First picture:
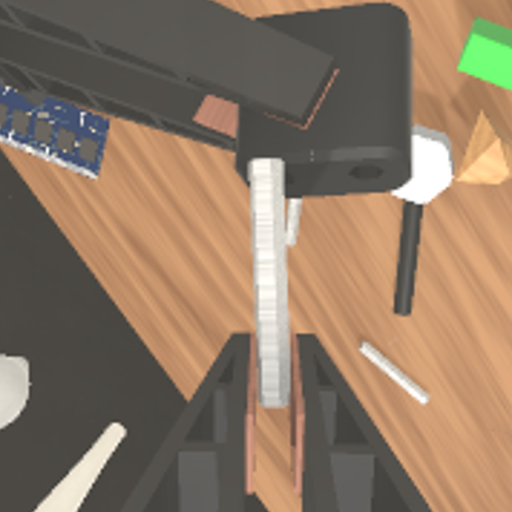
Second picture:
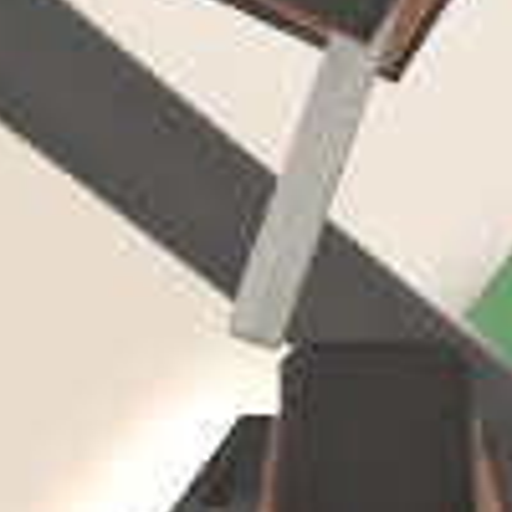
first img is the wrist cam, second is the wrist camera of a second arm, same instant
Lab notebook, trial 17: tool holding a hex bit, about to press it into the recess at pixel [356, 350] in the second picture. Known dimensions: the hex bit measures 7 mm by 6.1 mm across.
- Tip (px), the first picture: [265, 159]

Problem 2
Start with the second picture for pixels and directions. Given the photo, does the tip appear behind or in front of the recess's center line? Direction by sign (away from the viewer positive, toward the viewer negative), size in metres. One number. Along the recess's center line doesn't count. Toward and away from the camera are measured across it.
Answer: 0.000
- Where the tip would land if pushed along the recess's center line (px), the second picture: [251, 349]
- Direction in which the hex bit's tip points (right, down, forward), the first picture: [-0.04, -1.00, -0.05]
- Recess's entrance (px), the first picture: [279, 178]
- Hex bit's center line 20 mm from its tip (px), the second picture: [310, 175]
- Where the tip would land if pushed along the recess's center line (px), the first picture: [265, 155]
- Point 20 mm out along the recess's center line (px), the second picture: [356, 175]
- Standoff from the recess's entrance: 0.001 m

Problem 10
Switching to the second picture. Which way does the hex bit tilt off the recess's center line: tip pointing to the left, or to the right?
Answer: Left

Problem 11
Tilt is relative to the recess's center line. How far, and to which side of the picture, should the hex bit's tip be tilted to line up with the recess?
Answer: 19° to the right
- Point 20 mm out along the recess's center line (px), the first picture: [276, 267]
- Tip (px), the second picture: [252, 340]

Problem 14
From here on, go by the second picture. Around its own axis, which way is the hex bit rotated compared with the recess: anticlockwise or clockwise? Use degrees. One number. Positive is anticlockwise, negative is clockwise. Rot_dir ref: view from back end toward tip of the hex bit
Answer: -1

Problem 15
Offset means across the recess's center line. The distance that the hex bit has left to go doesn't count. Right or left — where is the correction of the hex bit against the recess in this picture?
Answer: Right

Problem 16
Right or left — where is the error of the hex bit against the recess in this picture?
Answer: Left
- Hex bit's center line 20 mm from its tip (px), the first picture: [269, 259]

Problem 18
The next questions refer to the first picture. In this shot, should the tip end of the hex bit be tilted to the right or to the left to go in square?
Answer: It should be tilted to the right.

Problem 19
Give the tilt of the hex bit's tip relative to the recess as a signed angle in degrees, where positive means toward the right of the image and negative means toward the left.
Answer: -5°
